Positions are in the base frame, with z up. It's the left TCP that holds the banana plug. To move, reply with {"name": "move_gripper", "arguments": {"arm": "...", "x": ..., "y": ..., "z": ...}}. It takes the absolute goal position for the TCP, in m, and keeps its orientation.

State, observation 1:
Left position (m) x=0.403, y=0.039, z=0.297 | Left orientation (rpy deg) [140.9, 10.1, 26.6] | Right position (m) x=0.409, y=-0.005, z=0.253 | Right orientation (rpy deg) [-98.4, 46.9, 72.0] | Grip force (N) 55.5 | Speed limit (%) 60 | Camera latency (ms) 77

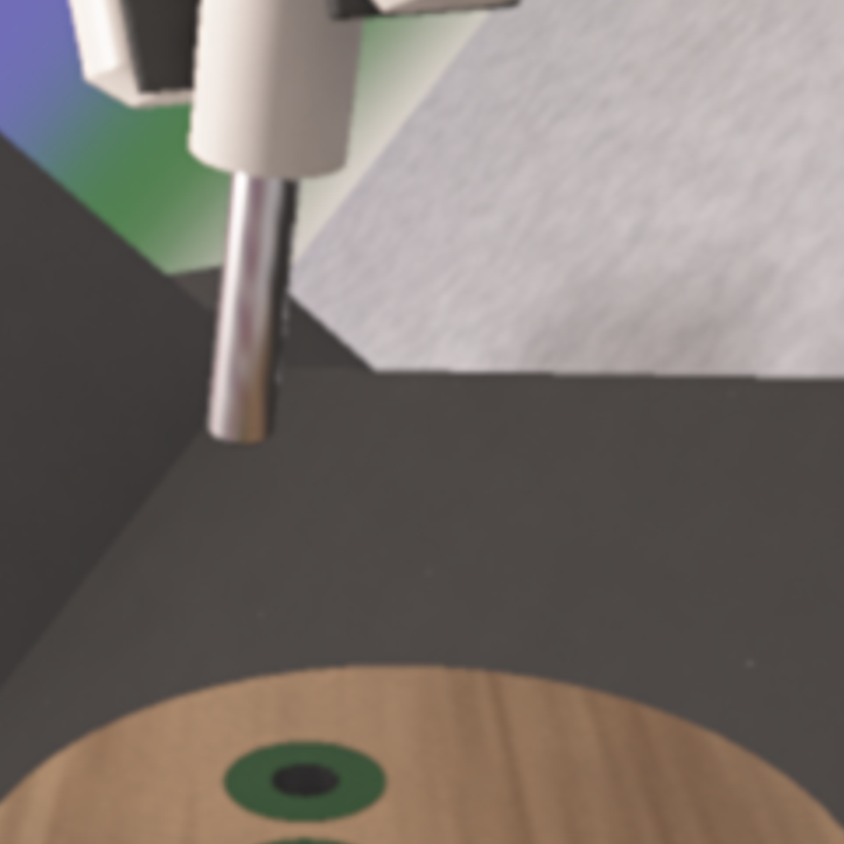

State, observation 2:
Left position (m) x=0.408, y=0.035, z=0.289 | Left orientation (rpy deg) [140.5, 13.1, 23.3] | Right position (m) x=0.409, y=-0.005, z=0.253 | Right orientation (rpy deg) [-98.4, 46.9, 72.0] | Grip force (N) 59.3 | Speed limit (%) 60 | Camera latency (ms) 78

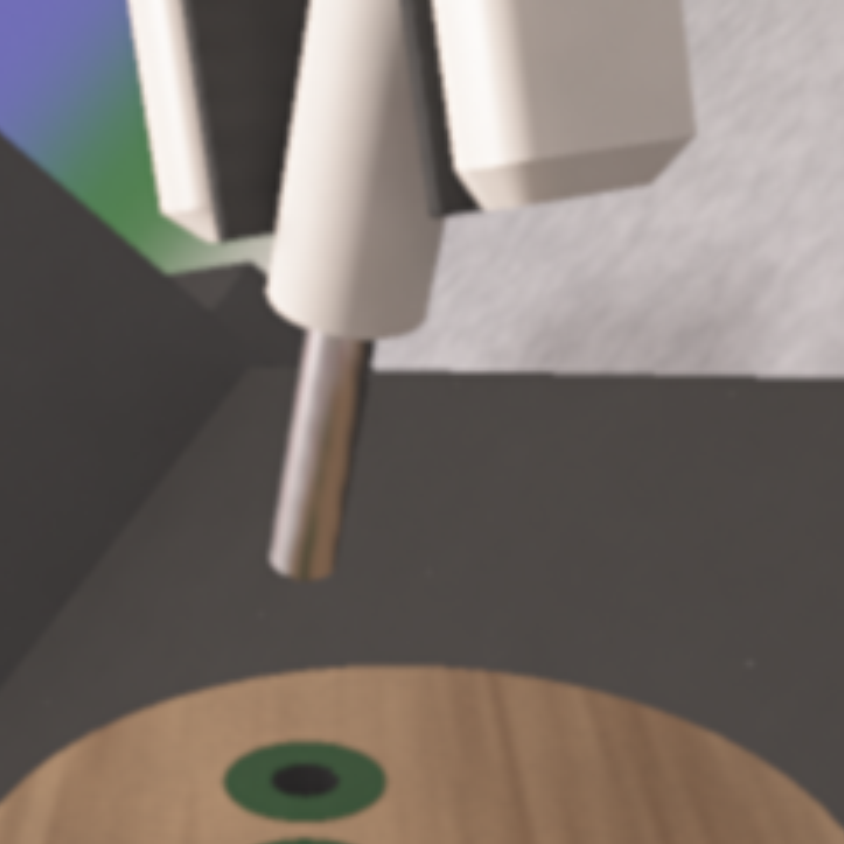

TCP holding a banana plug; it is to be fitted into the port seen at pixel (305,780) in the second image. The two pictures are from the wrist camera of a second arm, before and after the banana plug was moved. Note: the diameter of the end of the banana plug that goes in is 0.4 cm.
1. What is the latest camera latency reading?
78 ms
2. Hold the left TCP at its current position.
{"name": "move_gripper", "arguments": {"arm": "left", "x": 0.408, "y": 0.035, "z": 0.289}}
